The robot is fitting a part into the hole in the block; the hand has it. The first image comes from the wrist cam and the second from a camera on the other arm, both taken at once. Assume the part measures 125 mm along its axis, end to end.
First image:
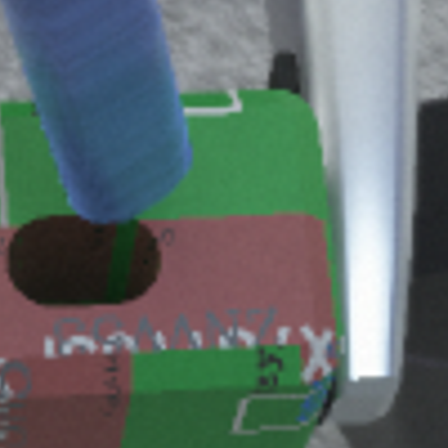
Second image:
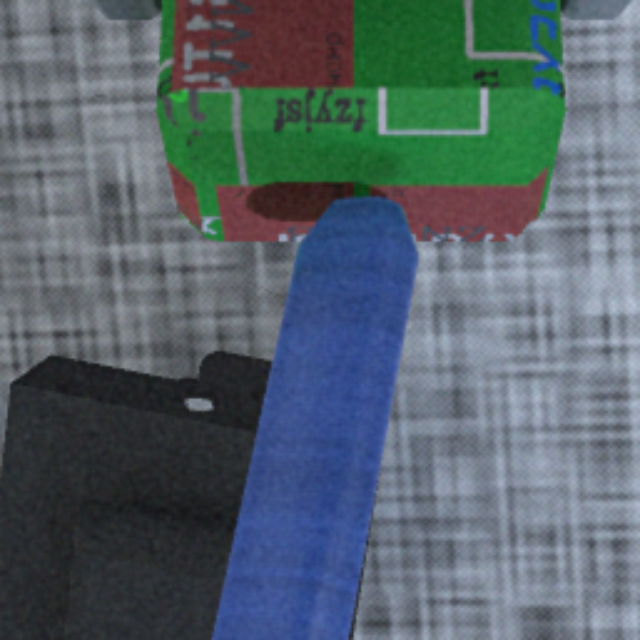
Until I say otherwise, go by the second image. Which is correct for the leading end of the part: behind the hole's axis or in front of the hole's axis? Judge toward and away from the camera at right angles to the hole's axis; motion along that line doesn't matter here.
In front
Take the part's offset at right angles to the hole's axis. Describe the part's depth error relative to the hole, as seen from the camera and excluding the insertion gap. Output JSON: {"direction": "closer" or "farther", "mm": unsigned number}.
{"direction": "closer", "mm": 4.3}
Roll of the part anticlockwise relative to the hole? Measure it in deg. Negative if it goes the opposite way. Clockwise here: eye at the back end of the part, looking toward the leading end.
27
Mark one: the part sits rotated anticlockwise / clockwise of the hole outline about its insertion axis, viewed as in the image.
anticlockwise
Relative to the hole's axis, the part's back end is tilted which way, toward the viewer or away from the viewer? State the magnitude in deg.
Toward, 1 degree
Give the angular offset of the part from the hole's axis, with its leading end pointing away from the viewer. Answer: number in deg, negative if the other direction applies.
1
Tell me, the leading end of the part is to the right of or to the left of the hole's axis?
Right
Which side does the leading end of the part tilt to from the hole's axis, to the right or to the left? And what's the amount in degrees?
Right, 10 degrees
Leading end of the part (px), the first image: (135, 192)
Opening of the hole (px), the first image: (83, 259)
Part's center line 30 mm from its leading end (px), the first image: (85, 20)
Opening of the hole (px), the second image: (317, 202)
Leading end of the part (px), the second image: (367, 208)
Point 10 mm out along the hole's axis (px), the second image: (315, 314)
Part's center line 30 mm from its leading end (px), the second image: (293, 571)
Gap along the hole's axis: 2.7 mm
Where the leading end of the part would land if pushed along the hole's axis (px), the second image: (366, 178)
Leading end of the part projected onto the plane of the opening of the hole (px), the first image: (132, 205)
